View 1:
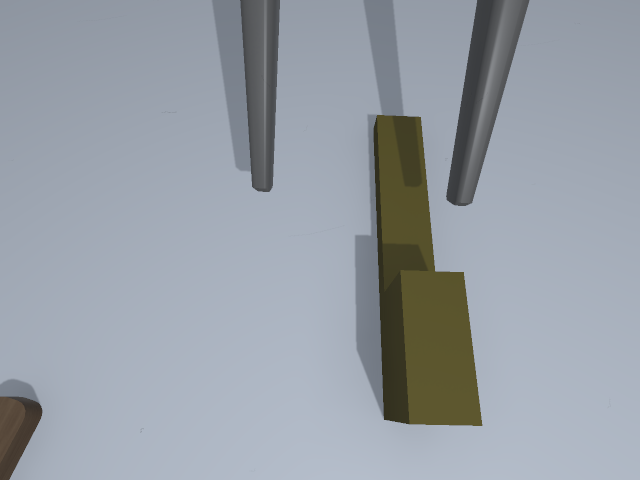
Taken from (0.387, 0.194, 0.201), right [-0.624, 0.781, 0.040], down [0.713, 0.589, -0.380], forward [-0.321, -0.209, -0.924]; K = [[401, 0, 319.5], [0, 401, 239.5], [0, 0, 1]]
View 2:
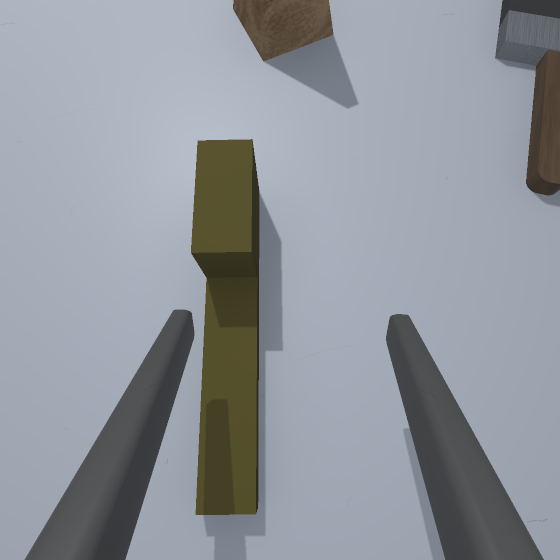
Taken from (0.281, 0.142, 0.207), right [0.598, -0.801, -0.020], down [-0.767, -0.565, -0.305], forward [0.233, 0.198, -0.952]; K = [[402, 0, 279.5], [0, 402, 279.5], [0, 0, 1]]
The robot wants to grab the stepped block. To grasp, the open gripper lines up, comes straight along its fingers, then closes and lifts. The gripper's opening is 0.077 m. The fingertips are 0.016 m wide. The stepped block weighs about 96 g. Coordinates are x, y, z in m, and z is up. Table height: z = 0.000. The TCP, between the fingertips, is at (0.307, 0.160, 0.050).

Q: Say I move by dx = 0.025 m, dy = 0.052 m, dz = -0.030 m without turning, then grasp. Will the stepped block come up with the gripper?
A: Yes.

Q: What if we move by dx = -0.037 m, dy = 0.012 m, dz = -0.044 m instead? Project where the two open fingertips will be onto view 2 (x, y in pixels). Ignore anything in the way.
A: (146, 386) and (304, 390)

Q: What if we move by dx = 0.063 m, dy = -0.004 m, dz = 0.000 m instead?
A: (293, 214) and (473, 216)

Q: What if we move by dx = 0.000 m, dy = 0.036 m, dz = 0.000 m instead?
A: (127, 272) and (312, 275)
